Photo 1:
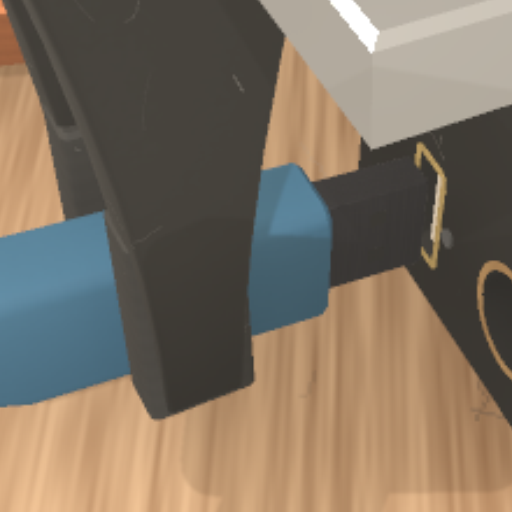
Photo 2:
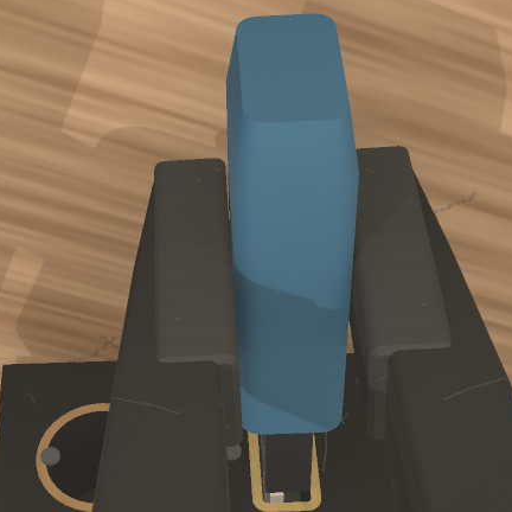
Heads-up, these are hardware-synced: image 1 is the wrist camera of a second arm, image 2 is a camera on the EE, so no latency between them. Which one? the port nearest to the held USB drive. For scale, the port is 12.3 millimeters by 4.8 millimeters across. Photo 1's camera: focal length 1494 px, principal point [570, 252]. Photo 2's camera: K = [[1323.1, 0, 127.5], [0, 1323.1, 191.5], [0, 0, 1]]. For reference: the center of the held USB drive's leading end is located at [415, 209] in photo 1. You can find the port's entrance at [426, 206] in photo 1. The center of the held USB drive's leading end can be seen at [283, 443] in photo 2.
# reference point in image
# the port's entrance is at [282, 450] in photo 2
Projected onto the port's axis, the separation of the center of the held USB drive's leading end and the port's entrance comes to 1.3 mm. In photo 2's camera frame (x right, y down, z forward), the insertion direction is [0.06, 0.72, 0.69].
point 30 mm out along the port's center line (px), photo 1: [154, 281]
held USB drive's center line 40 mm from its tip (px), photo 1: [39, 315]
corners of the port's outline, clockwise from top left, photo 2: [255, 402], [300, 401], [311, 502], [262, 503]
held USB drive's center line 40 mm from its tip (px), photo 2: [289, 151]
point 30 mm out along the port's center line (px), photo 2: [289, 248]
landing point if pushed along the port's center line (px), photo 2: [283, 450]
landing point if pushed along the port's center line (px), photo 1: [426, 206]

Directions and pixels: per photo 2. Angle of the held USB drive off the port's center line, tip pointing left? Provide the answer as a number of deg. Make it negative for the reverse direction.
0

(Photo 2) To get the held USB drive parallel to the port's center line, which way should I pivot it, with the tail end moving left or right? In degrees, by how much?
0°

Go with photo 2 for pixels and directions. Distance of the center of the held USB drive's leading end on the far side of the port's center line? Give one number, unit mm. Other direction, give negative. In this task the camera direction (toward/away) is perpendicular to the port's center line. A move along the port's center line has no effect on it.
0.0

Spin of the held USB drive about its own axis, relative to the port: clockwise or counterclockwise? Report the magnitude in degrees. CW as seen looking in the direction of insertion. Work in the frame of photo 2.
0°

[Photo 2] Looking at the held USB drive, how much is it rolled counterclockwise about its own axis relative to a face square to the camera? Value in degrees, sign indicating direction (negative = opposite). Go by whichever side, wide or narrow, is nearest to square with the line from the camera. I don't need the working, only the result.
5

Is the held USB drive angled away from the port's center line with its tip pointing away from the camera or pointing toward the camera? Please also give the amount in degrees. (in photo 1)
0°
